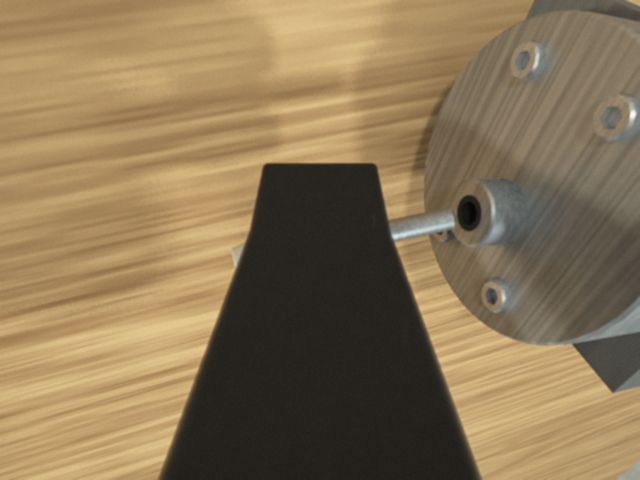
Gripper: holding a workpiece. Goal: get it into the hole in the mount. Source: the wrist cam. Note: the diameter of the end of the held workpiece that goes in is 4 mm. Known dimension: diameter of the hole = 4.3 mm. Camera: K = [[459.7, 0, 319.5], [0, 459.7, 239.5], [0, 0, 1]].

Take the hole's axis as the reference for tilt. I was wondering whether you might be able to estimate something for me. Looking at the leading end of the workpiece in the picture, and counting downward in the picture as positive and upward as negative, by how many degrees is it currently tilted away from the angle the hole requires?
-10°
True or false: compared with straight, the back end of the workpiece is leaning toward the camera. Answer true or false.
false
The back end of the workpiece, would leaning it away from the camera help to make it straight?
No
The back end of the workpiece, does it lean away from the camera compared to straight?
Yes
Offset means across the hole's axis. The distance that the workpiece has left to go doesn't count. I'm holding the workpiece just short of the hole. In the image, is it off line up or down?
down
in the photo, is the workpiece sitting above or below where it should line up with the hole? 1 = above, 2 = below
2
